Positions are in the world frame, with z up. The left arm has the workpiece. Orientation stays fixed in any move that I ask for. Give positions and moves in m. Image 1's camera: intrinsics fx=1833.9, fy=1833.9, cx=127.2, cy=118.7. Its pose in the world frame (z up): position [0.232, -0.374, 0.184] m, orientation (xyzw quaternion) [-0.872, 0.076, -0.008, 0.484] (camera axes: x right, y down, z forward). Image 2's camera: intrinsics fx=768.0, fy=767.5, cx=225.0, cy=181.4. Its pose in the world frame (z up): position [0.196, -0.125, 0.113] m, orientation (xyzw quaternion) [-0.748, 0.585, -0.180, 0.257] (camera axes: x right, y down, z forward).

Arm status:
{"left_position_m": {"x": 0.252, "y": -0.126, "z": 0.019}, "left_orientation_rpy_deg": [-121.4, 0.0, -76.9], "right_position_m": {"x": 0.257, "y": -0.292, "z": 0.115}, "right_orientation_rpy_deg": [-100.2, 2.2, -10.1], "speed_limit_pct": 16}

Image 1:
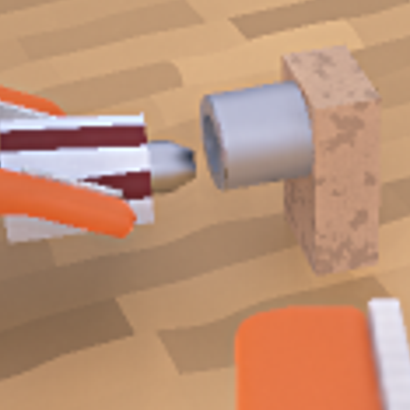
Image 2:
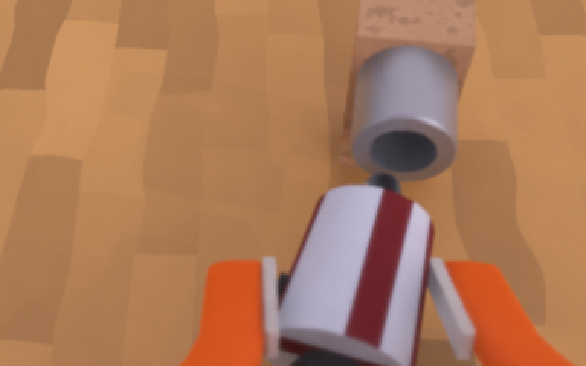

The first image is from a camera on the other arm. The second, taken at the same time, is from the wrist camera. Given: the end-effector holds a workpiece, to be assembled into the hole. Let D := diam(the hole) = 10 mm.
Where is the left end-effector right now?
{"x": 0.252, "y": -0.126, "z": 0.019}
